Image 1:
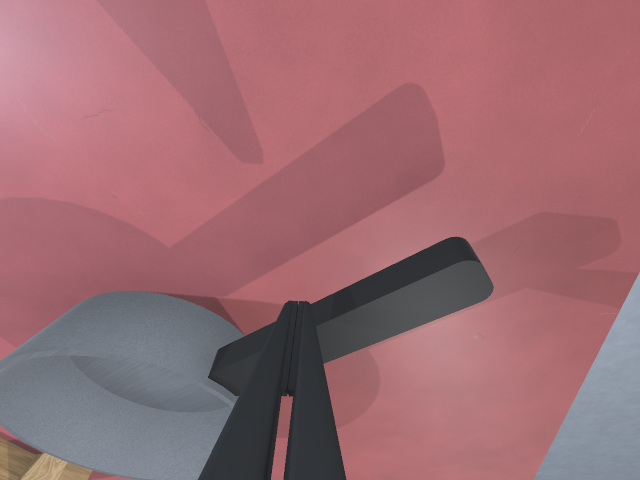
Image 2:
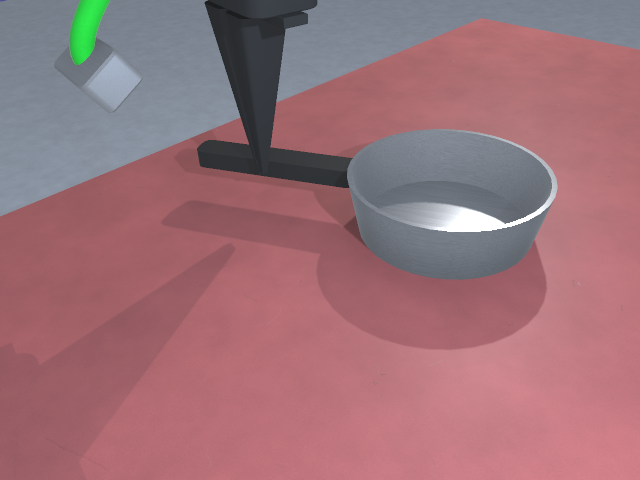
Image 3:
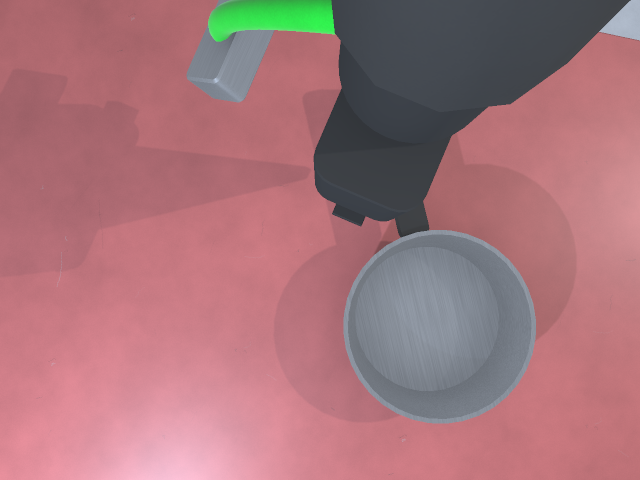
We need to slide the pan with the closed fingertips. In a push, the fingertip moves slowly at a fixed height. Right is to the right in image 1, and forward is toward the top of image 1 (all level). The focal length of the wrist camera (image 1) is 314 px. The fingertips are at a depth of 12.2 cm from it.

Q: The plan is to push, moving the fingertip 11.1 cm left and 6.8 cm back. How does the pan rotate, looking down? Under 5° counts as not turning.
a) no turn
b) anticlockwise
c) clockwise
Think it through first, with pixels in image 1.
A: The push goes from (298, 304) to (90, 390).
In image 1, it goes mostly left.
The center of mass is at (164, 377). Projected to the push's height, it's at (146, 415).
The push's line passes above the center of mass.
Pushing left, above the center of mass, turns it counterclockwise.
Answer: b

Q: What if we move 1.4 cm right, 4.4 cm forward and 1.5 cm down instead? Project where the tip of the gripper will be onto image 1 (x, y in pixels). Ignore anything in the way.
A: (337, 182)

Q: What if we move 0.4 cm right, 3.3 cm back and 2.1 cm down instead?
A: (312, 319)
